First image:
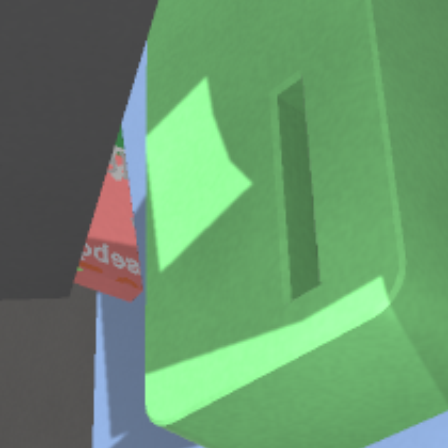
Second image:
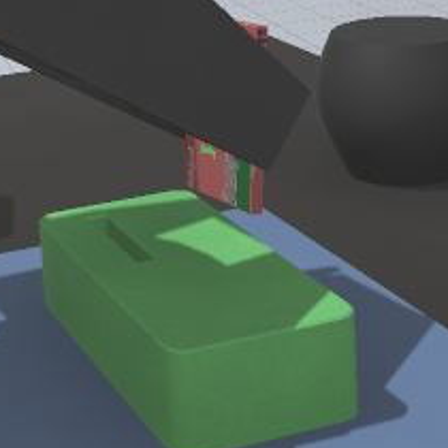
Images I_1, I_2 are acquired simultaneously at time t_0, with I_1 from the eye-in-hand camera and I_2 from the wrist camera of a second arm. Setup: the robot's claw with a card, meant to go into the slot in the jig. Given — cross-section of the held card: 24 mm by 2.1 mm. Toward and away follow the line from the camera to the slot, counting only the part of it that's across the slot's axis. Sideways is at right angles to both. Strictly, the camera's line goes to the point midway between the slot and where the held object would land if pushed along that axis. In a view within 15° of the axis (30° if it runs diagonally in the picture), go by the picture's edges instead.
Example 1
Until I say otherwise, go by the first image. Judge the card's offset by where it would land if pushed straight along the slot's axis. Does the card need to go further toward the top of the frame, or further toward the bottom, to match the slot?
Further toward the top

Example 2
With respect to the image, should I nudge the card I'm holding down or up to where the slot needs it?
up

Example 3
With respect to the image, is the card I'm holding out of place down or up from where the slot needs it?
down

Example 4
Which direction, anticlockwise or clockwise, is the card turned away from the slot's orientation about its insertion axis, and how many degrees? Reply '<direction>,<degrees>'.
anticlockwise,5

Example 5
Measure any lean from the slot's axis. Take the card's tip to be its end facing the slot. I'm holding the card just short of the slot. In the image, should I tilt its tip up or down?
Down

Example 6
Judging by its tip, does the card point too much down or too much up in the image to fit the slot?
up

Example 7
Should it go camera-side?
Yes.
